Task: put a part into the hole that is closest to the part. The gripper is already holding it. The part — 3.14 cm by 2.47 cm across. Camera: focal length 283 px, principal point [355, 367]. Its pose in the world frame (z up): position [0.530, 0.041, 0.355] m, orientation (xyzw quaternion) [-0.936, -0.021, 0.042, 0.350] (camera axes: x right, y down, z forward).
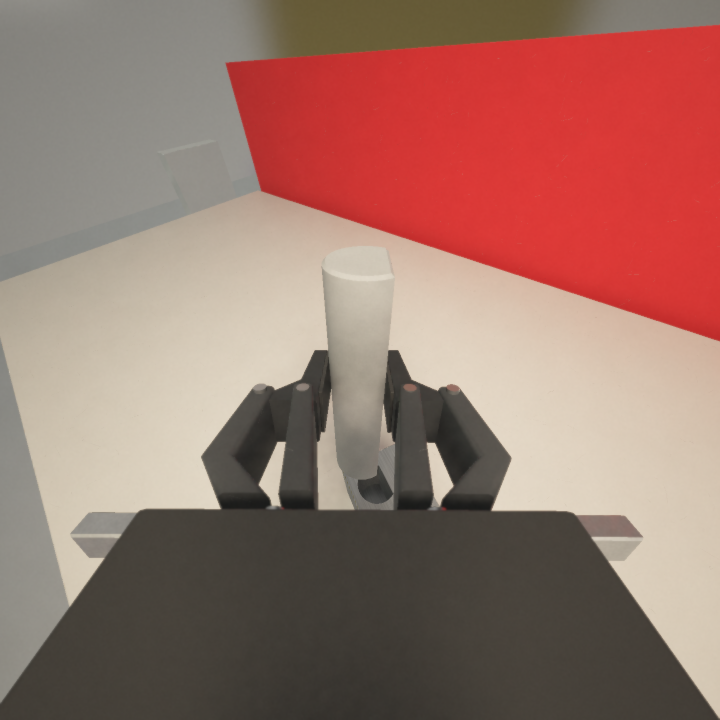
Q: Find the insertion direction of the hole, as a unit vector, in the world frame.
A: [0.00, 0.00, -1.00]
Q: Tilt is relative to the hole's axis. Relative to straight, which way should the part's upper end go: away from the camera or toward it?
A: Its upper end should go toward the camera.
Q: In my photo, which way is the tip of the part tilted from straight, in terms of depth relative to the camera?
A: Toward the camera
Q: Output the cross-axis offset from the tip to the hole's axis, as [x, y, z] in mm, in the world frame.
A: [8.6, 8.5, 0.0]
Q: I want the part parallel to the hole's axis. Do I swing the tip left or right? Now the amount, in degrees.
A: right, 4°
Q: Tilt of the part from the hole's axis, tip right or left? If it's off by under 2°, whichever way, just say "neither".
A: left
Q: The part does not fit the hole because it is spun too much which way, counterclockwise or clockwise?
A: clockwise
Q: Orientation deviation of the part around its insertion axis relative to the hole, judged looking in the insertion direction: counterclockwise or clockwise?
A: clockwise
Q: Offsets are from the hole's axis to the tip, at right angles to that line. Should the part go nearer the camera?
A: No
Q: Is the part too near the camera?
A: Yes
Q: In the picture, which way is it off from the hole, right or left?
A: left
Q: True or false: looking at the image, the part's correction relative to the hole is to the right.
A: True
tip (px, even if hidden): [361, 457]
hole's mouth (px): [376, 483]
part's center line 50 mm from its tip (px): [362, 403]
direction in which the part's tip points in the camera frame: [0.00, 0.76, 0.65]
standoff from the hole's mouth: 72.2 mm
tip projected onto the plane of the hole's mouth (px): [365, 493]
